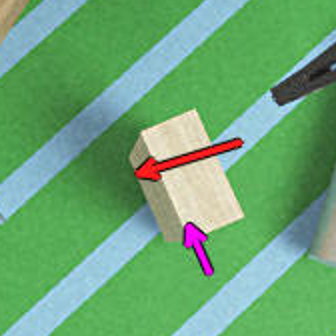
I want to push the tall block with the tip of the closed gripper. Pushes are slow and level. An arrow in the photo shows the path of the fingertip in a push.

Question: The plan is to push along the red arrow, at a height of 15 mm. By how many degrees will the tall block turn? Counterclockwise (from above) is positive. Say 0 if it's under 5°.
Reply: 53
